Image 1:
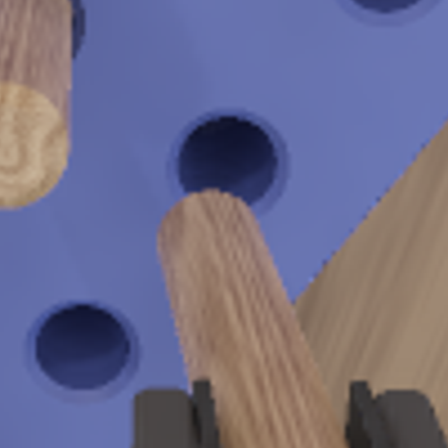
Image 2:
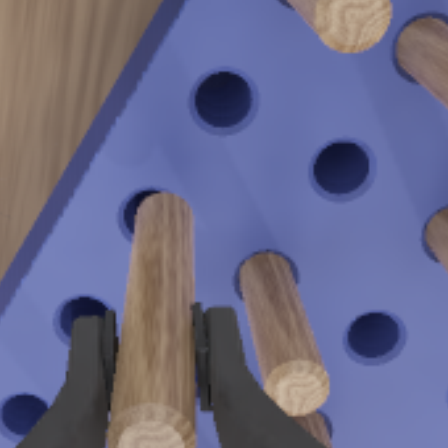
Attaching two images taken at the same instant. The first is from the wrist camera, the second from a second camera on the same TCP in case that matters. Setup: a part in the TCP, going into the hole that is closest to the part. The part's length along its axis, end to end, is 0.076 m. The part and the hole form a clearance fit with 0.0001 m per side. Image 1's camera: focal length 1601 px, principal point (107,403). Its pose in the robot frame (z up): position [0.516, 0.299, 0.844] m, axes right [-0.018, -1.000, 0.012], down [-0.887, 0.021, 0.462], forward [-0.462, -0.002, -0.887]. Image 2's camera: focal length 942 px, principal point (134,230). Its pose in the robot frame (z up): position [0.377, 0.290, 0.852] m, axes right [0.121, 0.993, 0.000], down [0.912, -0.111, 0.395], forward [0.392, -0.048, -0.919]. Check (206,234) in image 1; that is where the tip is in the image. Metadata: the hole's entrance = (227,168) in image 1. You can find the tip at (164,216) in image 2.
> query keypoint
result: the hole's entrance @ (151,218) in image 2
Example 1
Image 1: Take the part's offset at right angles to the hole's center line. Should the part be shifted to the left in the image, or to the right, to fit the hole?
It should be shifted to the right.
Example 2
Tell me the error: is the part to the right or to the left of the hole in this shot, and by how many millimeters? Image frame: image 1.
To the left, 3.9 millimeters
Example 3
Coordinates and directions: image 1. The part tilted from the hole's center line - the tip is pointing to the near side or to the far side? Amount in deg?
near side, 1°
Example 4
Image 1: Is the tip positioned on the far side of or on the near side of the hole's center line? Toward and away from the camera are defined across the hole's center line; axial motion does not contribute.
far side
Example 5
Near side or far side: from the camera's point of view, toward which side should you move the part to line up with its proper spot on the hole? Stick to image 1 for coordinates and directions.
Near side
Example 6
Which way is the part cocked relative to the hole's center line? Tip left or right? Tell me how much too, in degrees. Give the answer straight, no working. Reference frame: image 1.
left, 3°
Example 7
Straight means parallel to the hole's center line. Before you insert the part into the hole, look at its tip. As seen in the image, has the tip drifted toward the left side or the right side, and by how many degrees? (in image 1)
The left side, 3 degrees
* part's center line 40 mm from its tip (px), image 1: (259,400)
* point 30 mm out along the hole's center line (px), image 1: (251,269)
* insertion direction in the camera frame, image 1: [-0.01, -0.46, 0.89]
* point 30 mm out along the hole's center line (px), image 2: (153,281)
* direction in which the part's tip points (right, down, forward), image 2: [0.05, -0.40, 0.92]
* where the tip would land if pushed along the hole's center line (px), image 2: (163,198)
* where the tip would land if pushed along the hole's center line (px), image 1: (200,203)
